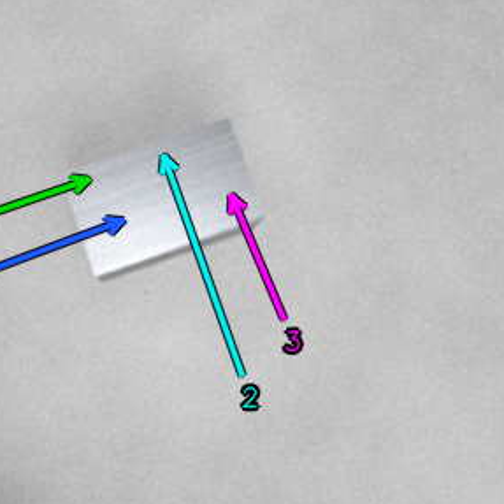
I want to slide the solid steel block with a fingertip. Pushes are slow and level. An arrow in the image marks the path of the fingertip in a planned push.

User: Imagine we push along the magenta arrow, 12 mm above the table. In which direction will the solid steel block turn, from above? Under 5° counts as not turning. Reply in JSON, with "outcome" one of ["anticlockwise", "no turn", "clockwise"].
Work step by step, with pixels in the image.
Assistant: The push goes from (283, 318) to (232, 196).
In the image, it goes mostly up.
The center of mass is at (162, 204).
The push's line passes right of the center of mass.
Pushing up, right of the center of mass, turns it counterclockwise.
Answer: {"outcome": "anticlockwise"}
